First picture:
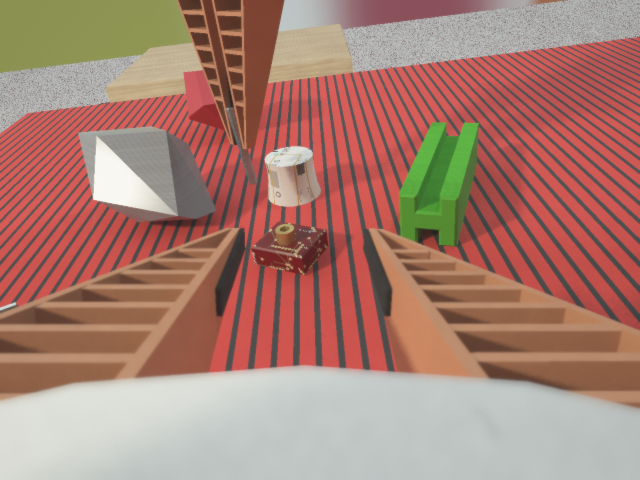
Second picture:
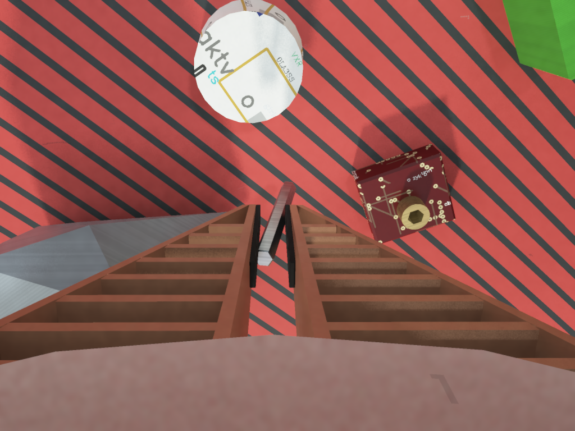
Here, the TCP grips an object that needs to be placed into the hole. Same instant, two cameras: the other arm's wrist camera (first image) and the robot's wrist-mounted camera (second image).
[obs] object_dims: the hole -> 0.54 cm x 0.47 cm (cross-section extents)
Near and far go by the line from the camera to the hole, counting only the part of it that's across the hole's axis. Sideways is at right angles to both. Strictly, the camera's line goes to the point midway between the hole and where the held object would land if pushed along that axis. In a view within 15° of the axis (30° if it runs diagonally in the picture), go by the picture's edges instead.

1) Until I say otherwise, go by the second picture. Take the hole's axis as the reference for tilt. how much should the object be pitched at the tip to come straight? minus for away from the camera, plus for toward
+5°
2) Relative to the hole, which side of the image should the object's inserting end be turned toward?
Left
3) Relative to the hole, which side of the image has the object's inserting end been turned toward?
Right
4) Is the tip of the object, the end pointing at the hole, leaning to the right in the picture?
Yes
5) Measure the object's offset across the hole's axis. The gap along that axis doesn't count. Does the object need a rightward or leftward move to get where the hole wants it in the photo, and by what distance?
Rightward, 32.4 mm
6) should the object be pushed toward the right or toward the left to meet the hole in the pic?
toward the right
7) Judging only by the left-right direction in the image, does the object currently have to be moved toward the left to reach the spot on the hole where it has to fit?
No
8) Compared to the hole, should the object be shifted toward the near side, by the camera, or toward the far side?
Toward the far side, 29.6 mm.
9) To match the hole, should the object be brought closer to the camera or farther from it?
Farther
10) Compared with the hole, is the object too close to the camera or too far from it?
Too close
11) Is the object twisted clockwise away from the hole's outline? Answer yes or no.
Yes
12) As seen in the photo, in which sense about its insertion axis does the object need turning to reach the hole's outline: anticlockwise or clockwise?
anticlockwise
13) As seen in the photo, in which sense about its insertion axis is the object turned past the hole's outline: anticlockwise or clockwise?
clockwise
